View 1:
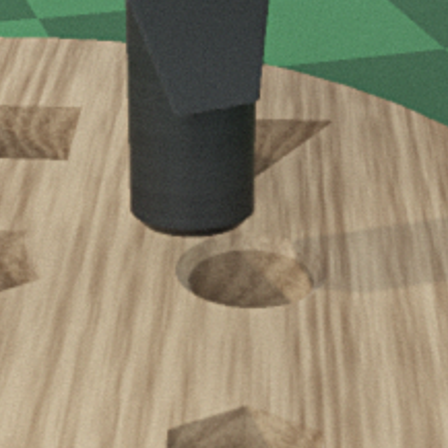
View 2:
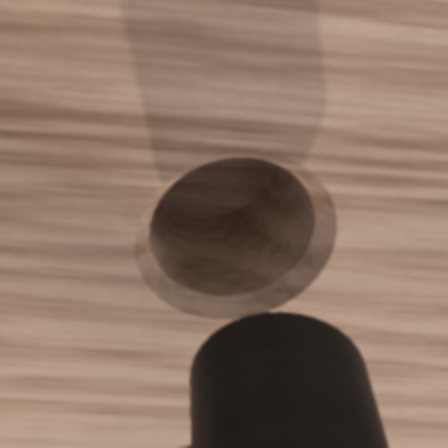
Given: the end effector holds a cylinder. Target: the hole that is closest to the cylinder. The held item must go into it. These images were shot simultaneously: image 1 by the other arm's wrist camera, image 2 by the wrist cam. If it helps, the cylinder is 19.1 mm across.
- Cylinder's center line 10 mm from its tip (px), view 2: [286, 440]
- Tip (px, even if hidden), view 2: [275, 367]
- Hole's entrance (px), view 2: [235, 239]
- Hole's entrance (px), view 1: [251, 269]
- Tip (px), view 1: [192, 220]
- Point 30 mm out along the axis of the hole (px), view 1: [254, 96]
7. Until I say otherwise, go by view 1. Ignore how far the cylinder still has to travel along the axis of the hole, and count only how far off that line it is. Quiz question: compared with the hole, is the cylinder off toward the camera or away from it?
Toward it
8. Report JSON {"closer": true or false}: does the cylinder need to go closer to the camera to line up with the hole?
{"closer": false}
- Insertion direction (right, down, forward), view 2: [-0.06, -0.41, 0.91]
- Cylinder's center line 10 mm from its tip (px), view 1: [192, 158]
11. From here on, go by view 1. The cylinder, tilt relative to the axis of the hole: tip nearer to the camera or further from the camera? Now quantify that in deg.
8.6° nearer
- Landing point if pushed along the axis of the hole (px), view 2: [252, 302]
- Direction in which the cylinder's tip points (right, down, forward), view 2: [0.09, -0.40, 0.91]
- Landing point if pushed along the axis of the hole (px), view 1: [192, 280]
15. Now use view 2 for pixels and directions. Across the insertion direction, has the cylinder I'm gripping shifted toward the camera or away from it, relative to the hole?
It has shifted away from the camera.
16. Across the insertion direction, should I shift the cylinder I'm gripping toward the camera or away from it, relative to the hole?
I should shift it toward the camera.
